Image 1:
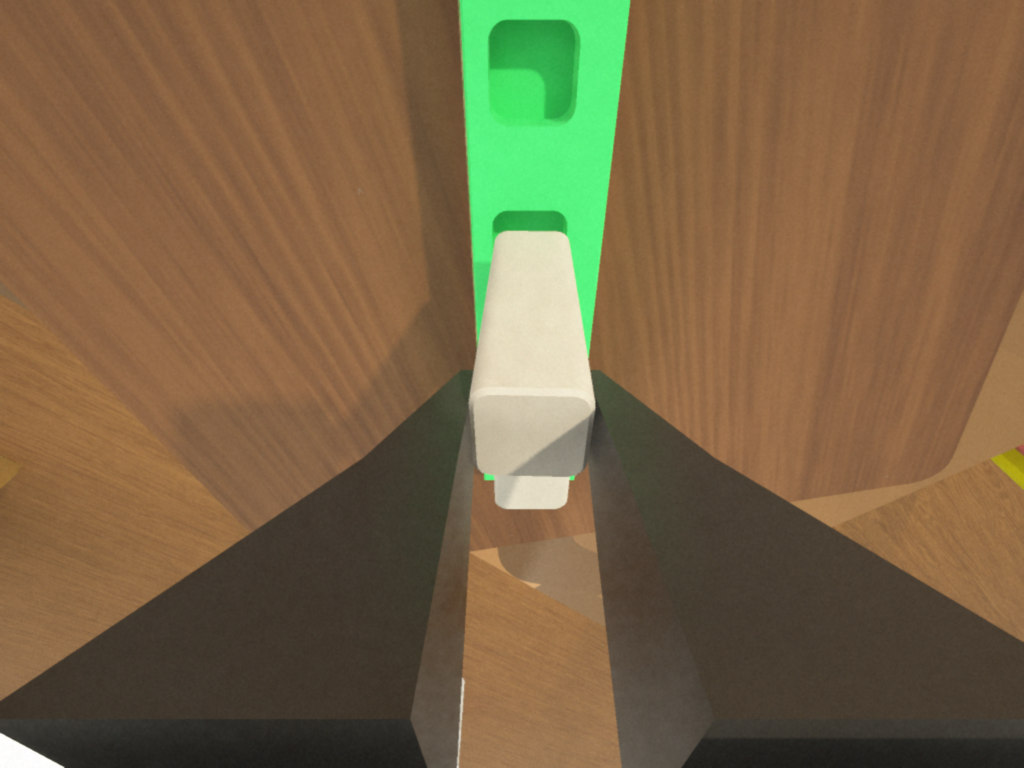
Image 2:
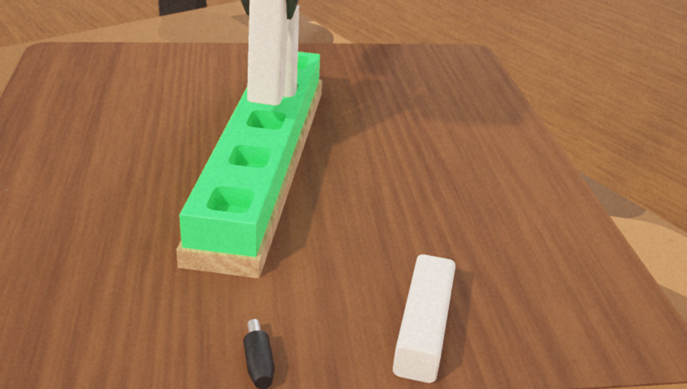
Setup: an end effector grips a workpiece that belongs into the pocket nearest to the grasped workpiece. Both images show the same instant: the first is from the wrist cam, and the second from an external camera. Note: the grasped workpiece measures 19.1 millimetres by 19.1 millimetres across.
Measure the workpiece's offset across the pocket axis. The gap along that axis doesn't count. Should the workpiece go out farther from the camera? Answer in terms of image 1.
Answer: Yes
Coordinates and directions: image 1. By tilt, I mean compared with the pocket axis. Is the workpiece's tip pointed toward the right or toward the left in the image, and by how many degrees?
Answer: Toward the right, 2°
